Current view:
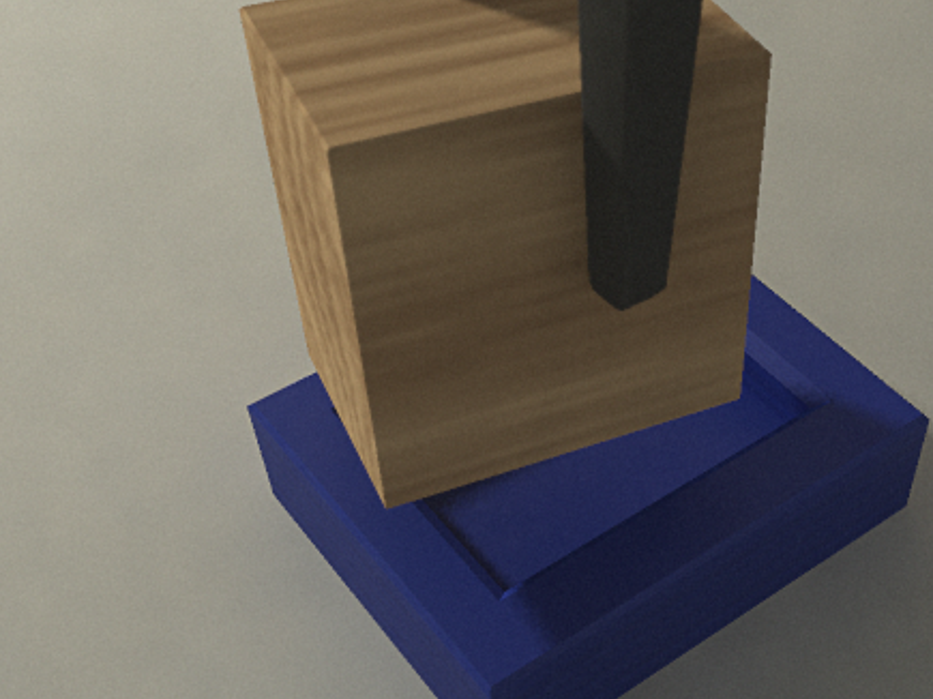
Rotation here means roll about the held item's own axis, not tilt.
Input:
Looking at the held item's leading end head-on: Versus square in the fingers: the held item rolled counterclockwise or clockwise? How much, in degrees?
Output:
Counterclockwise, 12°
